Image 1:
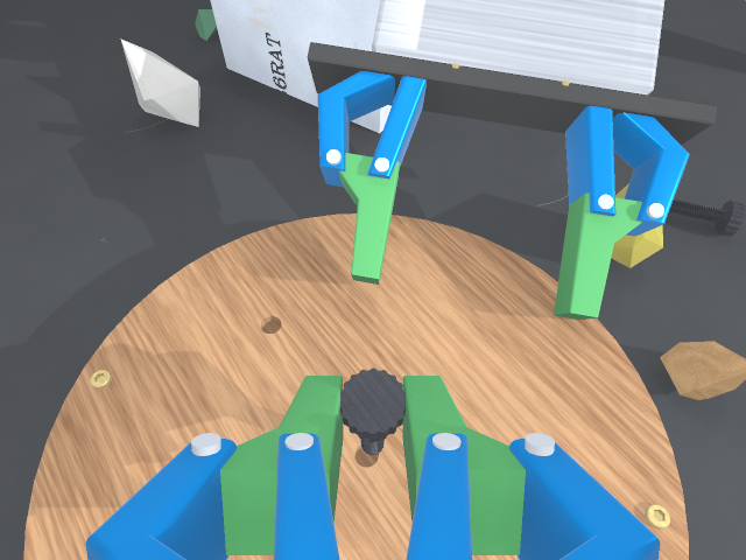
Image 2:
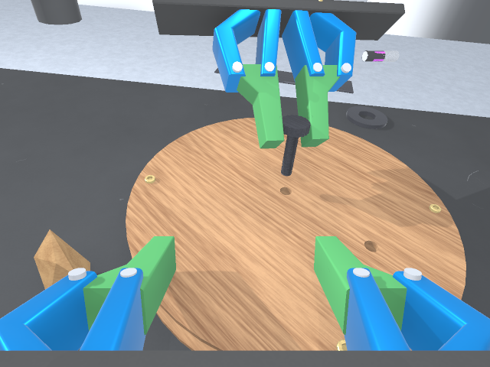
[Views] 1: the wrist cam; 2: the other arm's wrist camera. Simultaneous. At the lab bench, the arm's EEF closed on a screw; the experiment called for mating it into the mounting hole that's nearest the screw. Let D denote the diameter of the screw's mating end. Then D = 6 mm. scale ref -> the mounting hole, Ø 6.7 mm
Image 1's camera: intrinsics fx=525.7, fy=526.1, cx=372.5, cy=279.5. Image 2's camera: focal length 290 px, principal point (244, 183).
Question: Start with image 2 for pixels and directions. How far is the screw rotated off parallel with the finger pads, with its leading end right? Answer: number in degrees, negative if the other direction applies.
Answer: 0
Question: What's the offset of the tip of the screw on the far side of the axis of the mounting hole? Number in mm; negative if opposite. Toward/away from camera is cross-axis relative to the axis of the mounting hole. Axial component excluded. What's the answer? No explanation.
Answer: 0.4
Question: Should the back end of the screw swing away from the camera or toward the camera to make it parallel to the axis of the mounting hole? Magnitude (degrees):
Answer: toward, 2 degrees
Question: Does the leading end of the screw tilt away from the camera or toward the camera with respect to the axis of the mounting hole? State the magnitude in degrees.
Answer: toward, 2 degrees
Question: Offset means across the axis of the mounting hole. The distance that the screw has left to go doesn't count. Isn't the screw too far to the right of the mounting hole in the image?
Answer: No
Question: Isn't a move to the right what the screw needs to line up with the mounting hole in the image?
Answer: Yes
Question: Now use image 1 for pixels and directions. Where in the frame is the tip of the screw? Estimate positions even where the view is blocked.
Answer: (372, 443)
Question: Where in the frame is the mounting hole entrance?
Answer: (366, 455)
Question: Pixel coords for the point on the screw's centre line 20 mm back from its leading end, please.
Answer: (372, 417)
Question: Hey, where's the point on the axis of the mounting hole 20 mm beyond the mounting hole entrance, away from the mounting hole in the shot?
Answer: (365, 429)
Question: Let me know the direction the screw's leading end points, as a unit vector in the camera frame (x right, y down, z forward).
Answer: [0.00, 0.56, 0.83]
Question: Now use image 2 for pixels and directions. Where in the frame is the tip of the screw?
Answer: (286, 173)
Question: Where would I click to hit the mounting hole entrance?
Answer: (285, 191)
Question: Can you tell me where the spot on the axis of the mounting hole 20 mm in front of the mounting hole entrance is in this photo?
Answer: (291, 163)
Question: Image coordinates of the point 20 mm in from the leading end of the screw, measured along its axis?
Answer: (292, 141)
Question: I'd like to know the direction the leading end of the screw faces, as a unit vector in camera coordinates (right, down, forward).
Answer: [-0.06, 0.77, 0.64]
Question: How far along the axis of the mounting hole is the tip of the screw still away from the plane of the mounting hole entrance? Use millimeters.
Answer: 12.6 mm
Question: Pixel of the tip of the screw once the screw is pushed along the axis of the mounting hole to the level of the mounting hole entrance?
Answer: (282, 189)
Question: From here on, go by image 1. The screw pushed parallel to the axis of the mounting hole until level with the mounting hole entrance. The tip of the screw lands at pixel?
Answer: (372, 459)
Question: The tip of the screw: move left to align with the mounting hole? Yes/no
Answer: yes
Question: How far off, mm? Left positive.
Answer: -1.6 mm
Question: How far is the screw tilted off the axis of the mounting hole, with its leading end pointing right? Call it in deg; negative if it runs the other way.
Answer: 0
